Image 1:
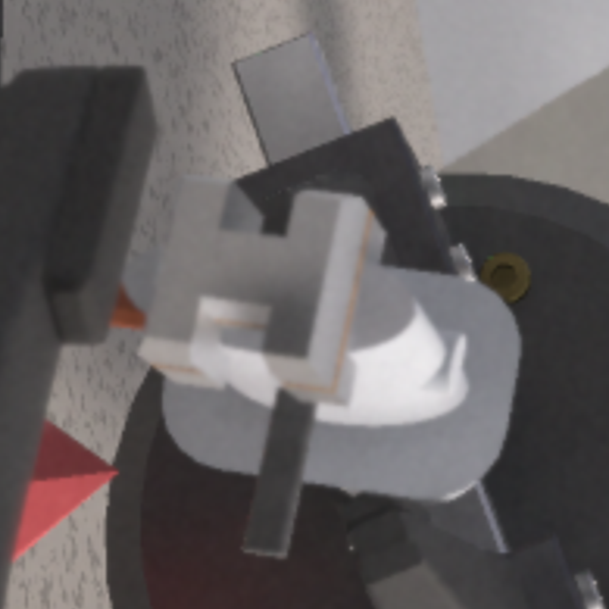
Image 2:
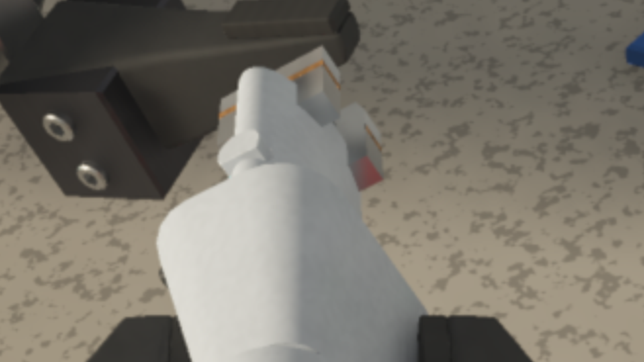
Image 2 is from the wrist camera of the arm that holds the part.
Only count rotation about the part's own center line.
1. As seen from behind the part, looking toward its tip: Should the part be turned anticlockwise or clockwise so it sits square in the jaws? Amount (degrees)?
clockwise, 31°
